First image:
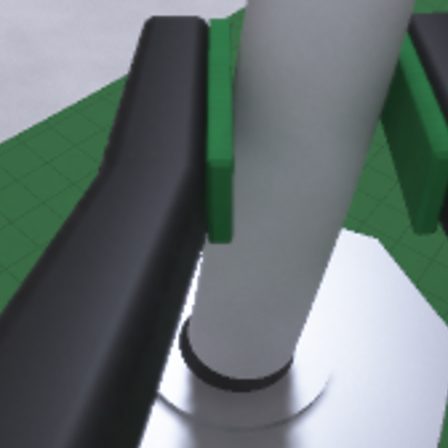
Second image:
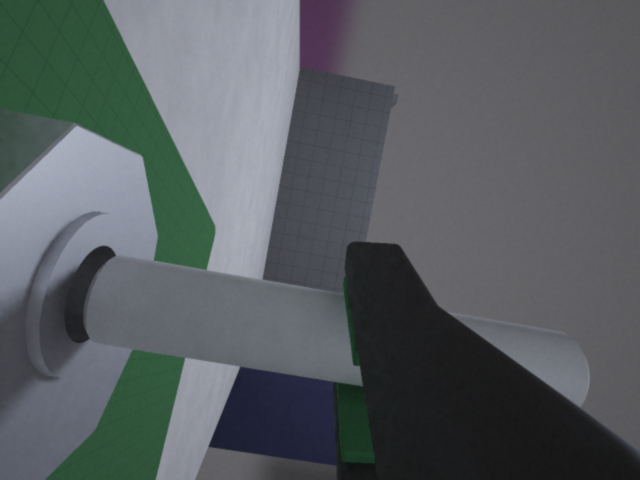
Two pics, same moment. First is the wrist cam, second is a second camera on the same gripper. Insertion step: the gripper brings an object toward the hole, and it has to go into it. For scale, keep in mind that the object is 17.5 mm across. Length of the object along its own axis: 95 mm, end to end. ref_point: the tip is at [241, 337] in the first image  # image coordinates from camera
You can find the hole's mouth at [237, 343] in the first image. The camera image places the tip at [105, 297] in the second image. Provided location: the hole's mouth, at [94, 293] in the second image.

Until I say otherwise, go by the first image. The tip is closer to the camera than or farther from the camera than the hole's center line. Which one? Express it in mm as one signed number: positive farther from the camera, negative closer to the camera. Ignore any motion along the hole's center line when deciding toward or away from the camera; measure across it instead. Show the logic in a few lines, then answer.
The first image: tip at [241, 337], hole at [237, 343]
The second image: tip at [105, 297], hole at [94, 293]
Let g be the gap along the axis, d the offset away from the first image's camera, and s the offset to the right in the first image
s ≈ 0.4 mm
In the first image it looks 1.1 mm out along the axis: 0.54 g + 0.84 d = 1.1
In the second image it looks 2.0 mm out along the axis: 0.91 g + 0.39 d + 0.15 s = 2.0
Solving: g = 2.2 mm, d = -0.1 mm
=> -0.1
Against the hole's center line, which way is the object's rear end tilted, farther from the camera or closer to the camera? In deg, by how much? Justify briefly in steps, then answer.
If it were straight, the object would be seen about 33° from end-on
It's seen about 33° from end-on
Its rear end leans 33 - 33 = 0°
=> 0 deg
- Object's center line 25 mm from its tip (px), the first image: [268, 244]
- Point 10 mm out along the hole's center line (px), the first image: [246, 311]
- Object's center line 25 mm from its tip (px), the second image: [231, 318]
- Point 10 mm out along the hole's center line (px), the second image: [145, 301]
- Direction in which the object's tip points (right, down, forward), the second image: [-0.98, -0.18, -0.06]
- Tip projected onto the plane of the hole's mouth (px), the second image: [94, 295]
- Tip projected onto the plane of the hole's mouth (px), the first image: [239, 344]
